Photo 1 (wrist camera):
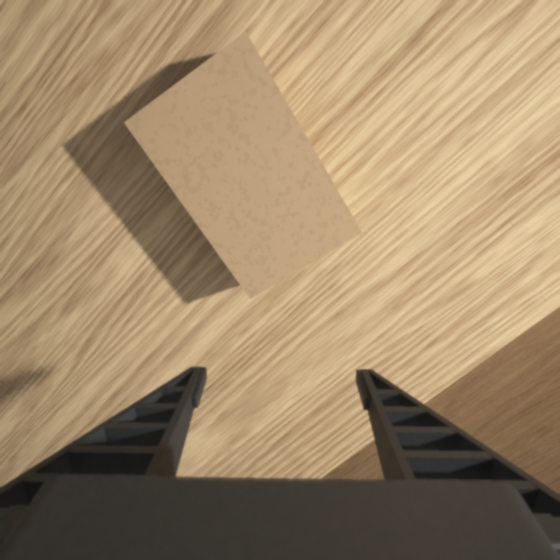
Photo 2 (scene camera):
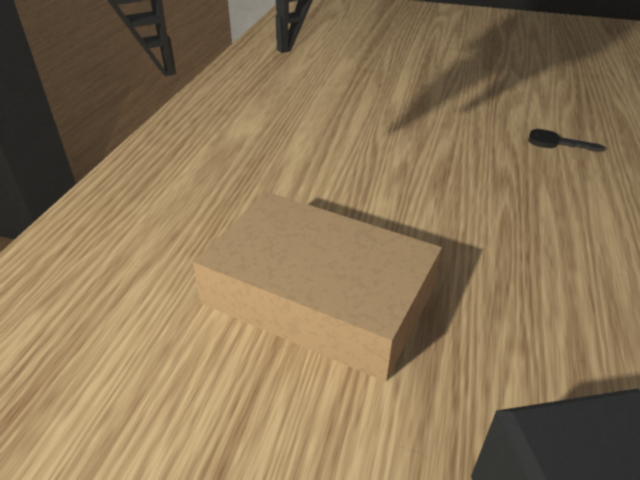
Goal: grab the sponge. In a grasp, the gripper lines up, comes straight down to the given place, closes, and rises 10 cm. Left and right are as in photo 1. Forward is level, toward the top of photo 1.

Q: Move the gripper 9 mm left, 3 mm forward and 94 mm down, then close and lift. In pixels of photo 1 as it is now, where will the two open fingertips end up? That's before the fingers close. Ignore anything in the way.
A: (221, 265) and (307, 266)

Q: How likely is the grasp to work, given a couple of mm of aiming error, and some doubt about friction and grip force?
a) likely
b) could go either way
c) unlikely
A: c

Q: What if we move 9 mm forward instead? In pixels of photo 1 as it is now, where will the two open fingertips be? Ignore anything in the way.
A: (205, 345) and (357, 347)

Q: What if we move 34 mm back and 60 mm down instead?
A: (234, 362) and (329, 364)
